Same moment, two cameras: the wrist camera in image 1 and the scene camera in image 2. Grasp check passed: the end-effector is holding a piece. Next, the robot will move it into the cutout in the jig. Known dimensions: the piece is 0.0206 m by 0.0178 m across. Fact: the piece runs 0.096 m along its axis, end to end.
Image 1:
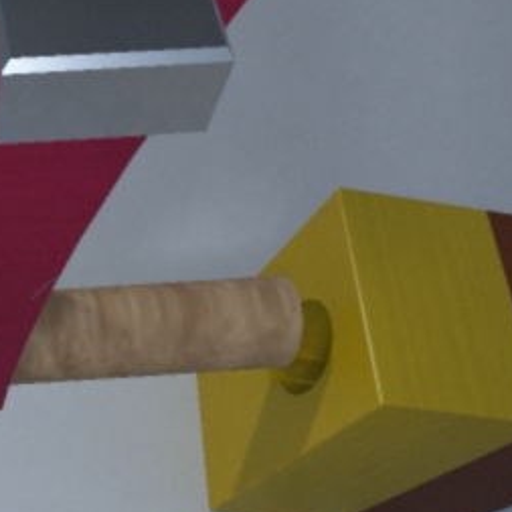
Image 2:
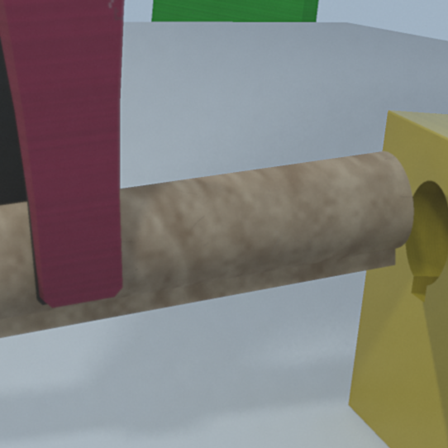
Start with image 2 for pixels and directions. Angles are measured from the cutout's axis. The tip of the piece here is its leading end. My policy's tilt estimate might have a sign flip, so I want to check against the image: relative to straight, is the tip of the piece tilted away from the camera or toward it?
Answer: The tip is tilted away from the camera.

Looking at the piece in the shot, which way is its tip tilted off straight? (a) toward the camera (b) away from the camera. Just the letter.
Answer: b

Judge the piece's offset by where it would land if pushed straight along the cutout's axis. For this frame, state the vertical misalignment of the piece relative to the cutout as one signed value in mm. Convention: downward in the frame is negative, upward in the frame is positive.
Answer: +6 mm

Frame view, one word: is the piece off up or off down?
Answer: up

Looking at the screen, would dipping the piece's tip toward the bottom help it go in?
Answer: Yes
